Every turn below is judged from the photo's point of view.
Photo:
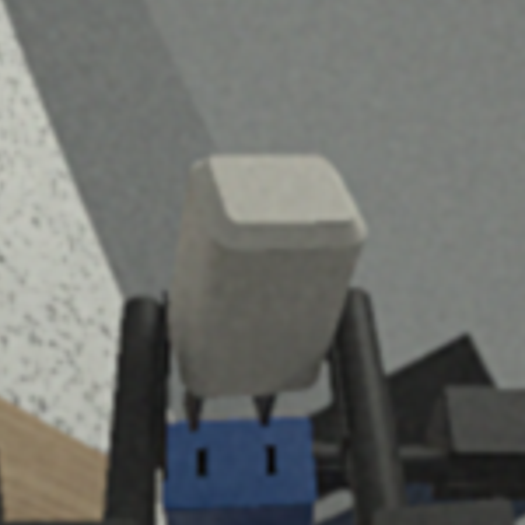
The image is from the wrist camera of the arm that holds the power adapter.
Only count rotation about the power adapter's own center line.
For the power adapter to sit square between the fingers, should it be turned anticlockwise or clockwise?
Clockwise
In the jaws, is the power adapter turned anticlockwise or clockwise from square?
Anticlockwise
